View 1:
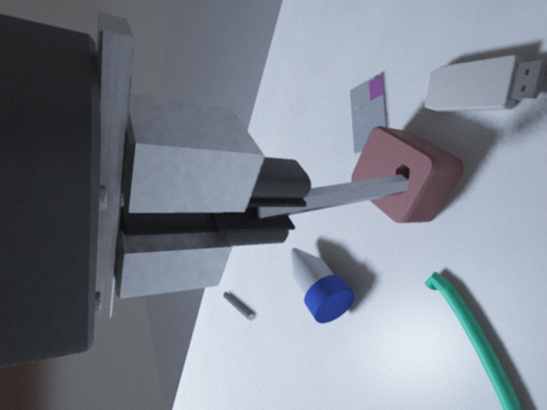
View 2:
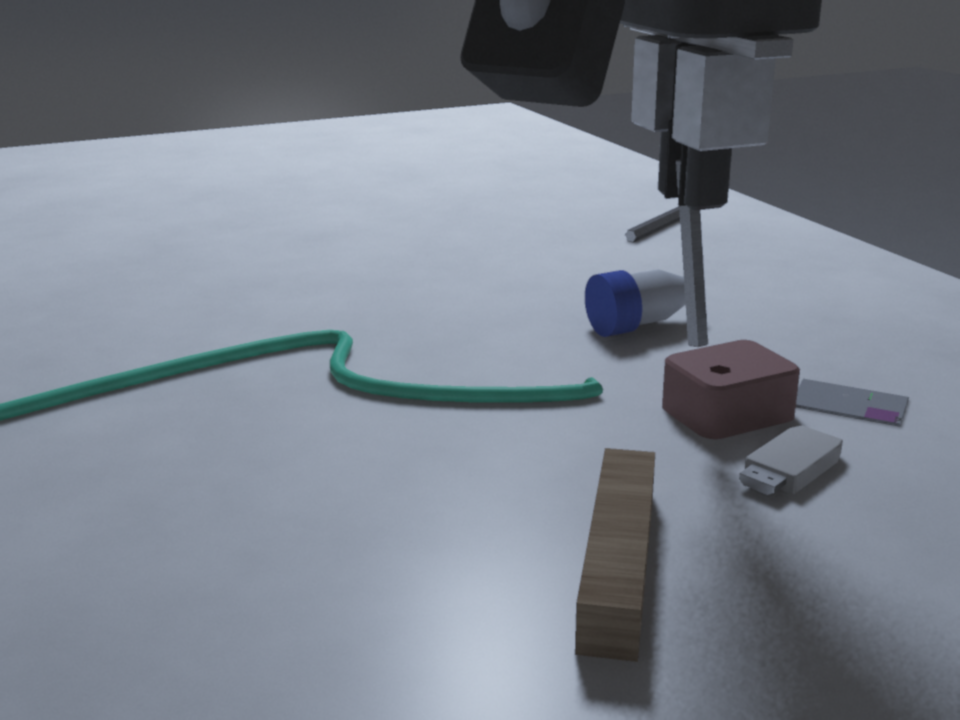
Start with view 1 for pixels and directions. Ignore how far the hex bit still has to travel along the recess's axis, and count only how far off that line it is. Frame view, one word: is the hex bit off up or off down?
down
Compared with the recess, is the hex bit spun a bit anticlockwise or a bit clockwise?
clockwise
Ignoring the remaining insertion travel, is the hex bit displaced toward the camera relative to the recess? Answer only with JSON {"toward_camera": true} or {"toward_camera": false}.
{"toward_camera": true}
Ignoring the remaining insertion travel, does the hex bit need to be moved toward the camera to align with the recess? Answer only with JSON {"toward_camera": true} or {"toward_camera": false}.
{"toward_camera": false}
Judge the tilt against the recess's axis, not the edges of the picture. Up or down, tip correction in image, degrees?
Down 8.8°
